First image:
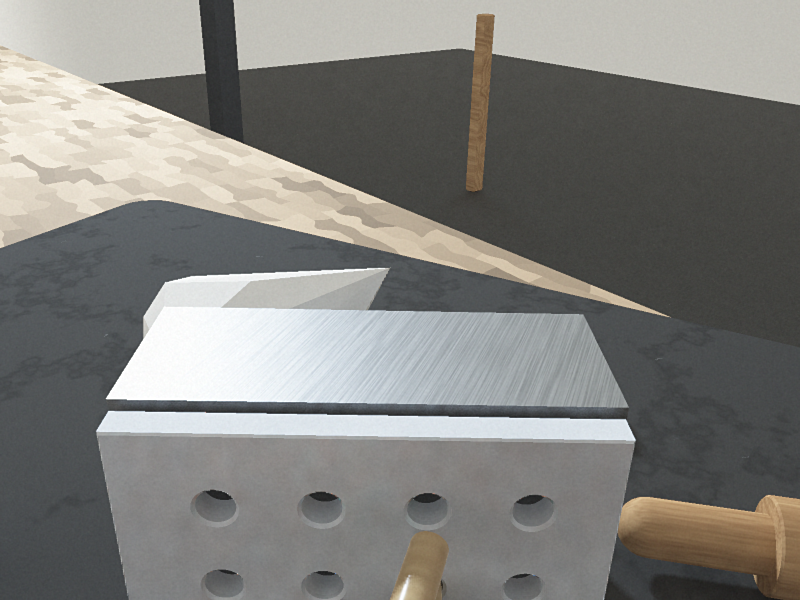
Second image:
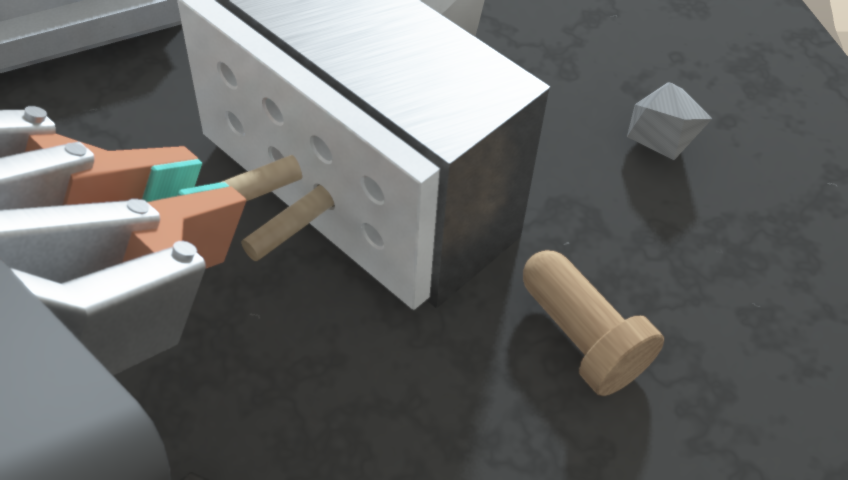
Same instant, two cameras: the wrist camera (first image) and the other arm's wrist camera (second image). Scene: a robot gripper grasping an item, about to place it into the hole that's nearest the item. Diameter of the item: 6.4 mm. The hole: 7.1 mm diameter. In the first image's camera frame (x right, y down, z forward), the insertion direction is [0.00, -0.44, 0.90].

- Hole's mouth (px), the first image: [427, 511]
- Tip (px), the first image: [429, 546]
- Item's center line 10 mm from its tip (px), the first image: [414, 593]
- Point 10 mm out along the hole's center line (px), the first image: [429, 555]
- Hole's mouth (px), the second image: [321, 149]
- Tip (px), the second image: [296, 167]
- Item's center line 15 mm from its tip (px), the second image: [239, 189]
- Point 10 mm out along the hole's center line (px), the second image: [290, 171]
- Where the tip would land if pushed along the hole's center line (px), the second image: [321, 149]
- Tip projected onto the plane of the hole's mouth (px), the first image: [427, 511]
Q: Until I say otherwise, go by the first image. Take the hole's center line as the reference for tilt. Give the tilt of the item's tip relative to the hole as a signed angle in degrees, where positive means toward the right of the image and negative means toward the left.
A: +15°
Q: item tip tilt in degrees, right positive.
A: 15
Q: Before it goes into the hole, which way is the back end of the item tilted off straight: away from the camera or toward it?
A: The back end is tilted 2° toward the camera.
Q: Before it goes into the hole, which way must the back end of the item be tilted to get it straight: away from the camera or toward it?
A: The back end must be tilted 2° away from the camera.
